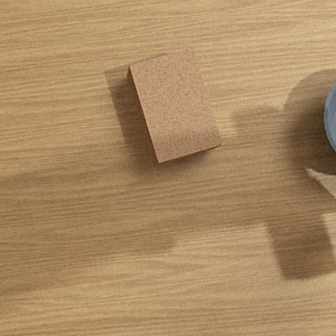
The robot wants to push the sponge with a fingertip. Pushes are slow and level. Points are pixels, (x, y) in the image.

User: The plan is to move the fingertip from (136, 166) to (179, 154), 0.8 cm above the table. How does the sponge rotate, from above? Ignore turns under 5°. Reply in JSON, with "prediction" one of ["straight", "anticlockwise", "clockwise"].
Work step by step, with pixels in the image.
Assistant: In the image, it goes mostly right.
The center of mass is at (172, 108).
The push's line passes below the center of mass.
Pushing right, below the center of mass, turns it counterclockwise.
Answer: {"prediction": "anticlockwise"}
